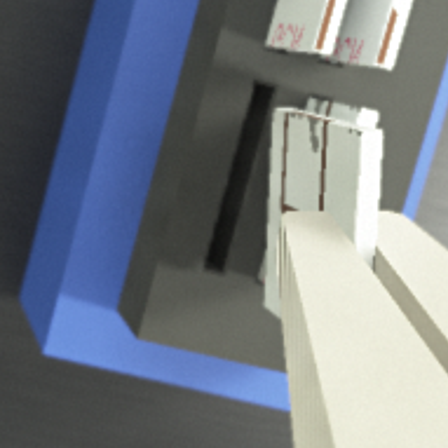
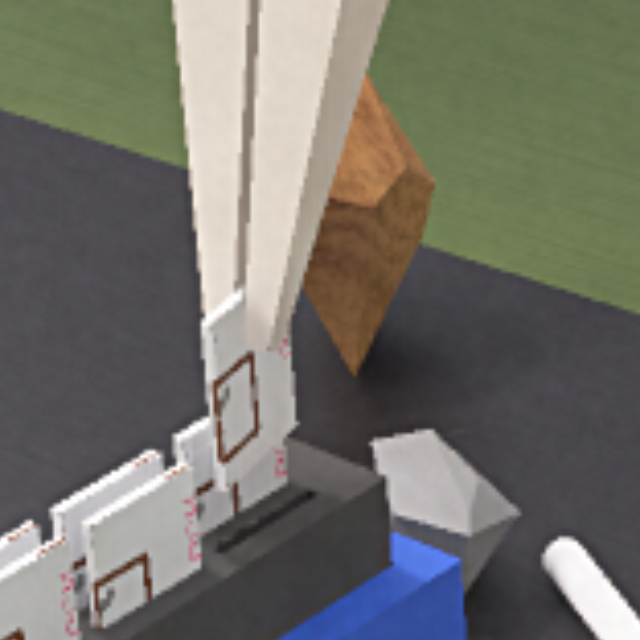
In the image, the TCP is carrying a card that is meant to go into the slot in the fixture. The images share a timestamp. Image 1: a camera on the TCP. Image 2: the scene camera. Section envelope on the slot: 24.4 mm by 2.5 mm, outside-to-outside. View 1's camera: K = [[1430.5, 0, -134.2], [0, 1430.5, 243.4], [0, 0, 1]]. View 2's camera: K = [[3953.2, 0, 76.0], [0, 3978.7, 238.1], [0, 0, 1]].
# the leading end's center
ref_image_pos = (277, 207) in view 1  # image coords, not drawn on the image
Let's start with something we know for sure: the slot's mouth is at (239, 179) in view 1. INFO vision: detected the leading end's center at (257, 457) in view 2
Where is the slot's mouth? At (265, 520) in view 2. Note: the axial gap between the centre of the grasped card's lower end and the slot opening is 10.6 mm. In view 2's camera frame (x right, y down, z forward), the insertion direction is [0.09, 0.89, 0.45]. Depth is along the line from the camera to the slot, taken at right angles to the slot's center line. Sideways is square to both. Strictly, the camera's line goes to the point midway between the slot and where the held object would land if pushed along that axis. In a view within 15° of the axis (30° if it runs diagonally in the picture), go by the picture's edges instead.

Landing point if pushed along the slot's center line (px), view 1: (254, 196)
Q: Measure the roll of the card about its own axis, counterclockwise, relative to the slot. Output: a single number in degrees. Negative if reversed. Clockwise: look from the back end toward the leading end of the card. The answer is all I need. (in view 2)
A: 13
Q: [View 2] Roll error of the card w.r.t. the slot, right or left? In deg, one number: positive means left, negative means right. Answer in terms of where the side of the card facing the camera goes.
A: -13
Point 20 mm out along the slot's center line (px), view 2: (256, 417)
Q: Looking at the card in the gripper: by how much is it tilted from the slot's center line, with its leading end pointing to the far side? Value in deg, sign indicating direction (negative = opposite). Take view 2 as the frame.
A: 0
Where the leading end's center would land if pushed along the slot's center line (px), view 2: (261, 511)
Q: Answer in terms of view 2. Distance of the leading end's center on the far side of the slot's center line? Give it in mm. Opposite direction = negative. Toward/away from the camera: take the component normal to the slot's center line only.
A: 2.9
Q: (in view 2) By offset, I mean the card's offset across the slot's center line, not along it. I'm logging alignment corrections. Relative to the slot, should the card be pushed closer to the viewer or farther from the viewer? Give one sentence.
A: It should be pushed closer to the viewer.
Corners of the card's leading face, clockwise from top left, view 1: (272, 107), (290, 107), (281, 305), (263, 305)
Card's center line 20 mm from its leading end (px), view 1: (327, 233)
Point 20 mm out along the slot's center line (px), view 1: (281, 200)
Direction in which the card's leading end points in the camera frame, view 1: [0.01, -0.16, 0.99]
